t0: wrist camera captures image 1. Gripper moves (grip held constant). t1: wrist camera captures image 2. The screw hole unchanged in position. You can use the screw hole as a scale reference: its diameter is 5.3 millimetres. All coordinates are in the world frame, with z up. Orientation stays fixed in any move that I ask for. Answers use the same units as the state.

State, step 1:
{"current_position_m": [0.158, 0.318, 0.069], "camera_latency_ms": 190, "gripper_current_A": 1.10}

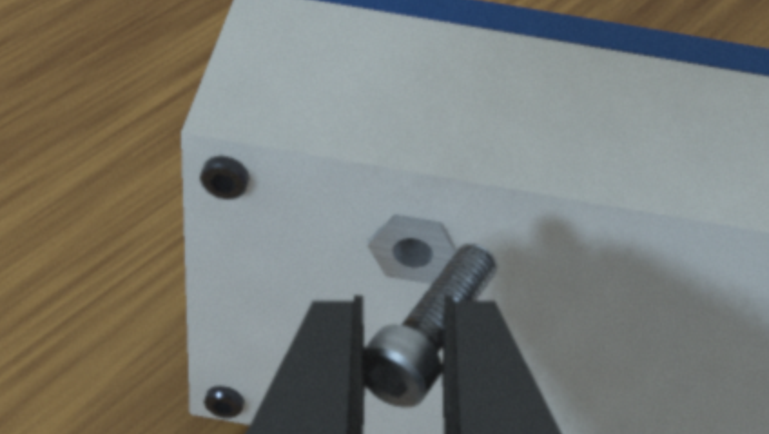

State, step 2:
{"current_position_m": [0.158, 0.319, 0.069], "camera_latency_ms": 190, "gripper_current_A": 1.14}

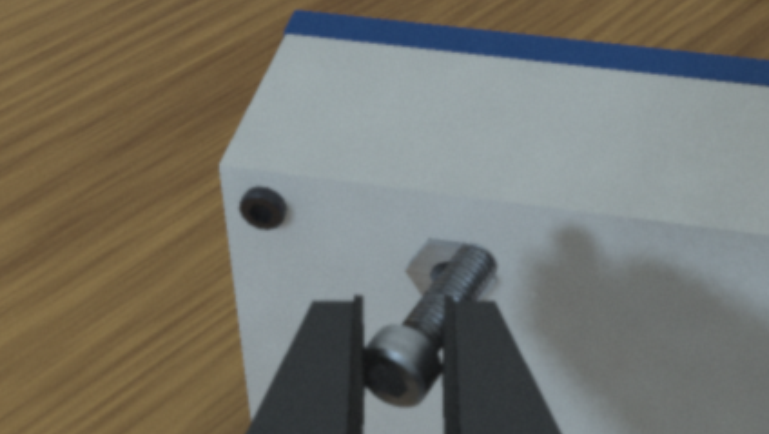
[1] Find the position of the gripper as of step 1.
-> [0.158, 0.318, 0.069]
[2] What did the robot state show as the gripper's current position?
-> [0.158, 0.319, 0.069]
